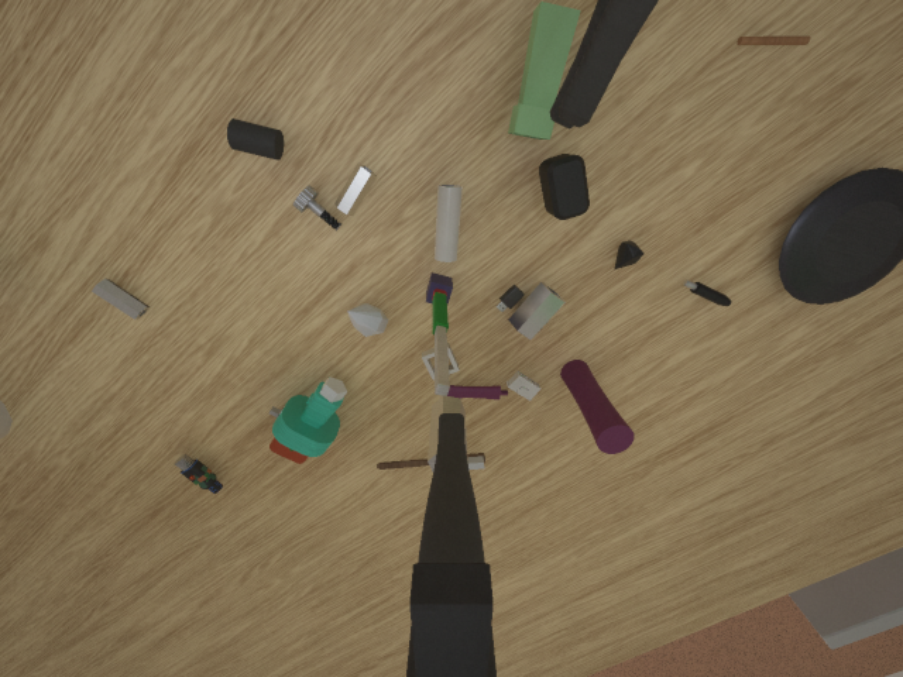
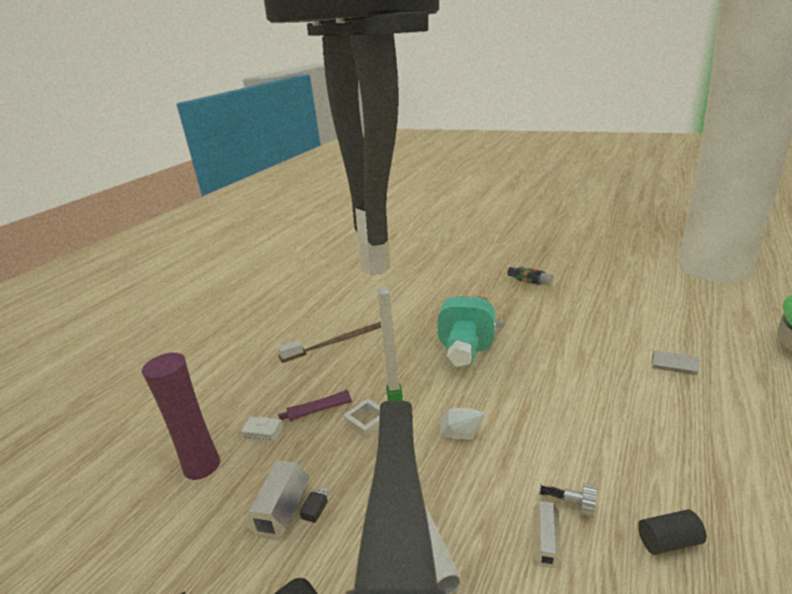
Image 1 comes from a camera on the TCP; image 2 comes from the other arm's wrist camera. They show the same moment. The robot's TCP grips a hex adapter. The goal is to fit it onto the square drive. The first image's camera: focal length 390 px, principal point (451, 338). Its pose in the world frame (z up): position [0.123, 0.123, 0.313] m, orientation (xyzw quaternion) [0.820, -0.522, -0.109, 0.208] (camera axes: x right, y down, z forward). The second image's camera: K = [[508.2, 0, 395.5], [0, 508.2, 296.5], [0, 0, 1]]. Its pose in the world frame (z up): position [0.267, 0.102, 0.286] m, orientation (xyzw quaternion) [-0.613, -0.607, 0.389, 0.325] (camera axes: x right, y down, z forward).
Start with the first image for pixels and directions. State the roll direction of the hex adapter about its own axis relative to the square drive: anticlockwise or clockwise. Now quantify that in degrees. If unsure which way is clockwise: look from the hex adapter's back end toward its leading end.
Anticlockwise, 4°

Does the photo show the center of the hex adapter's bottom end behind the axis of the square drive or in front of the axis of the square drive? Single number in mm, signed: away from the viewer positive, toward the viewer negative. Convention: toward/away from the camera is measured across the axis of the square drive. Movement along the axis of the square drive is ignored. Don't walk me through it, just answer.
0.9
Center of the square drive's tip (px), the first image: (442, 391)
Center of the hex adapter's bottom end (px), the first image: (448, 408)
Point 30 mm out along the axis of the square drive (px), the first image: (443, 432)
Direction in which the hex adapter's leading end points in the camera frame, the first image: [0.00, -0.46, 0.89]
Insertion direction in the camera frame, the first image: [-0.04, -0.46, 0.89]
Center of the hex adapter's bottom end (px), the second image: (375, 269)
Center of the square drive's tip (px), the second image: (383, 289)
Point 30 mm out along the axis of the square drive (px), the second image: (377, 238)
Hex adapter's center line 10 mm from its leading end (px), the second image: (374, 252)
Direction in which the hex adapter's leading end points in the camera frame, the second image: [0.05, 0.88, 0.47]
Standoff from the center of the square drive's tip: 12.7 mm
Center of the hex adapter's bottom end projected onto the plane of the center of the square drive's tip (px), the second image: (378, 290)
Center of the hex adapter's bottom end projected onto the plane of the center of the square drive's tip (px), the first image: (447, 392)
